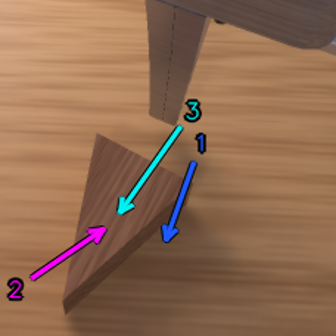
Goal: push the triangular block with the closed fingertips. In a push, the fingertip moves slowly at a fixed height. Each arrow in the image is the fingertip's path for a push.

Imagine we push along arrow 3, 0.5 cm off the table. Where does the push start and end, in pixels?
From [179, 127] to [120, 211]

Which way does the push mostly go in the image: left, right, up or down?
down

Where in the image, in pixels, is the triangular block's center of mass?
[118, 210]

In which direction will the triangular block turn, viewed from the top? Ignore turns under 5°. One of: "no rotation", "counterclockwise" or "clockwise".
no rotation
